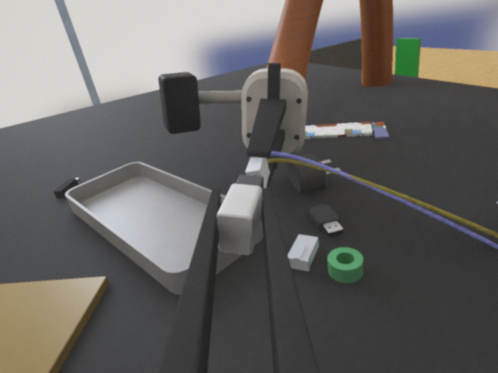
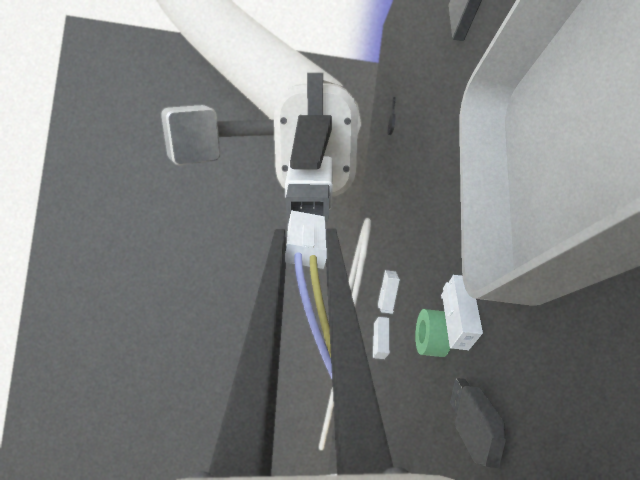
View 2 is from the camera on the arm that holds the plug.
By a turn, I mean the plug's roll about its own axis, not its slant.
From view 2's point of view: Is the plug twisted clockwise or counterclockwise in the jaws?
Clockwise
